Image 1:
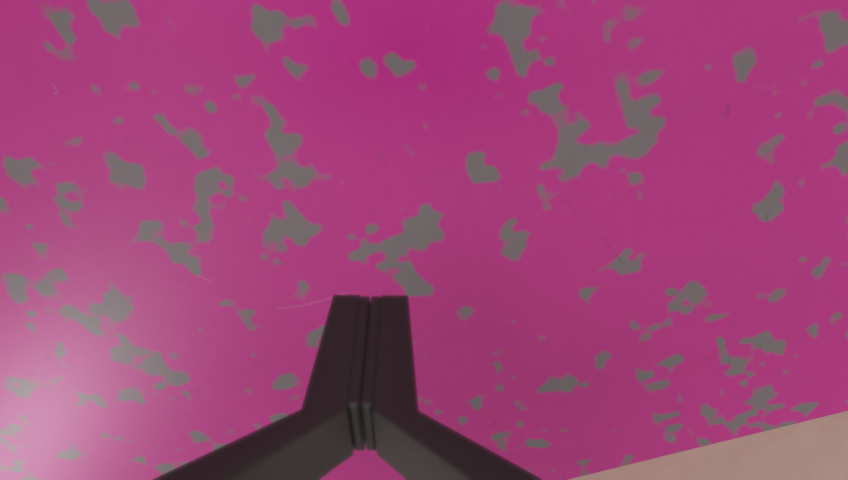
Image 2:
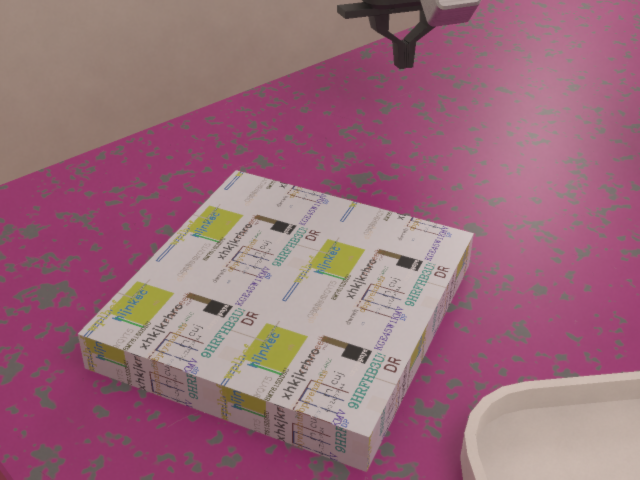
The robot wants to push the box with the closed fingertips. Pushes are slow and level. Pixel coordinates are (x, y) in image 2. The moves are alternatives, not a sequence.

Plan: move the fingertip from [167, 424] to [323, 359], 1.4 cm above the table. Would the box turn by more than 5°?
Yes.

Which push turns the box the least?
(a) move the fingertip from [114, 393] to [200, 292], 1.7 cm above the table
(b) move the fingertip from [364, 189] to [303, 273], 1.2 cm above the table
(b)
